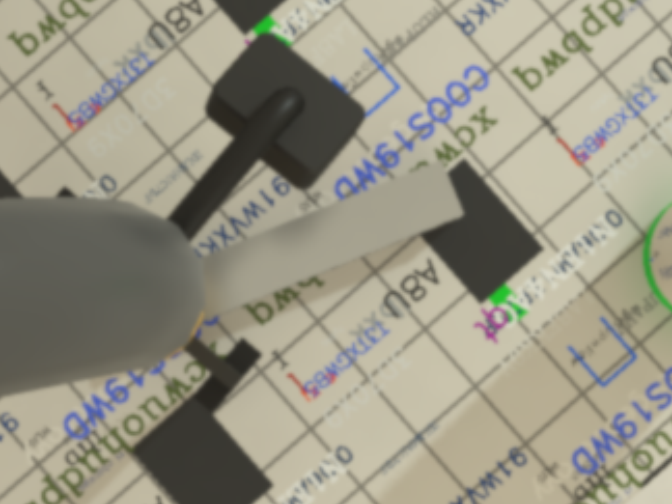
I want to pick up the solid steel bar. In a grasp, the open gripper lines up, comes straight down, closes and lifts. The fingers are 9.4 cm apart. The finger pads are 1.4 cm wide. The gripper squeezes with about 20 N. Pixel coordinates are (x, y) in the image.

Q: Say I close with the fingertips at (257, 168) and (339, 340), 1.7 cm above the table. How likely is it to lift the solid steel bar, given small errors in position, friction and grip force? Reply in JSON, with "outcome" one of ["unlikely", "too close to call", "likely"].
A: {"outcome": "too close to call"}
